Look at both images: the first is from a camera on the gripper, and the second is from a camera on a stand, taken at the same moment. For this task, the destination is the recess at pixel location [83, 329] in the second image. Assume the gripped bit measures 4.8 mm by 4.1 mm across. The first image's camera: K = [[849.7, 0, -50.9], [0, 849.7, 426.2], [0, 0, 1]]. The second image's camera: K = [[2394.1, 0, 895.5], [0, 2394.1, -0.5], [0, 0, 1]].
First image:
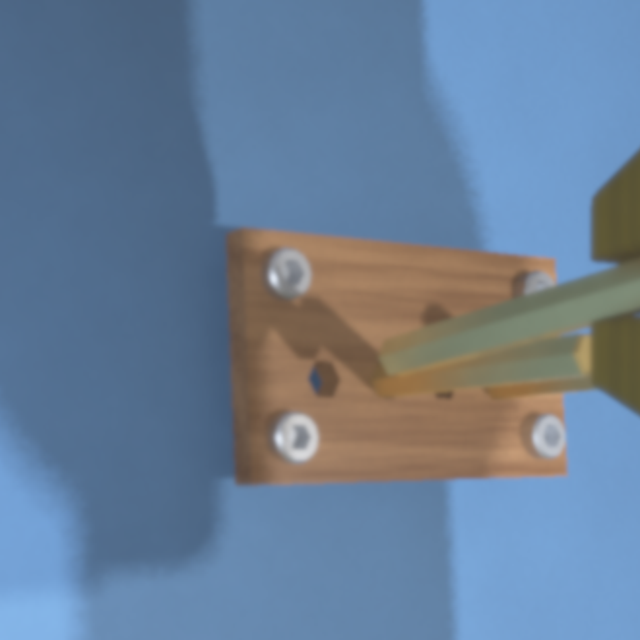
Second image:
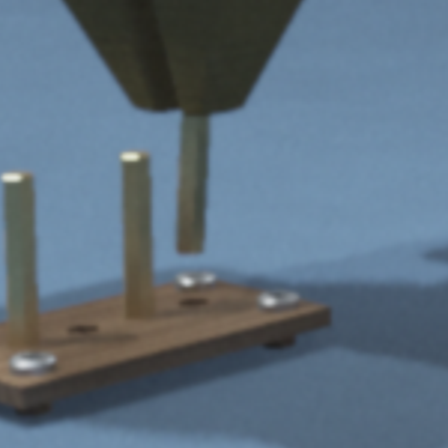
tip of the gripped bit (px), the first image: (392, 358)
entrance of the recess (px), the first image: (443, 382)
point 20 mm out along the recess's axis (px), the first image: (608, 362)
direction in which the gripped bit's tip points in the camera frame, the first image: [-0.35, 0.17, 0.92]
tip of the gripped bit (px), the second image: (189, 251)
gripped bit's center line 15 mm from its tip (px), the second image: (193, 156)
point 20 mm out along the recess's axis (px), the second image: (79, 194)
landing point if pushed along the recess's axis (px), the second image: (190, 306)
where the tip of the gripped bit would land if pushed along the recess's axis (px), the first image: (334, 367)
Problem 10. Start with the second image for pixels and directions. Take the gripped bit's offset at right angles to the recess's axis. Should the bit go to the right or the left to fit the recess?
It should go to the left.
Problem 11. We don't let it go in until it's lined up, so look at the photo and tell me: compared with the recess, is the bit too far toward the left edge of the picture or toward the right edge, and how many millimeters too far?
Toward the right edge, 15 mm
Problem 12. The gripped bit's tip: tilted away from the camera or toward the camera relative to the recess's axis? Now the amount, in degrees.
5 degrees away
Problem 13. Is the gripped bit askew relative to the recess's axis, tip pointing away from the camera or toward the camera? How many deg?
5 degrees away
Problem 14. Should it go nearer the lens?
Yes
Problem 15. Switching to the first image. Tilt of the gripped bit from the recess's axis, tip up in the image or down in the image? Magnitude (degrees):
6 degrees down
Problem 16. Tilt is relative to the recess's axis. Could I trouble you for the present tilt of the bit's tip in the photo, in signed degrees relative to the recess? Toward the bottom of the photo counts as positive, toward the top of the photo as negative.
+6°
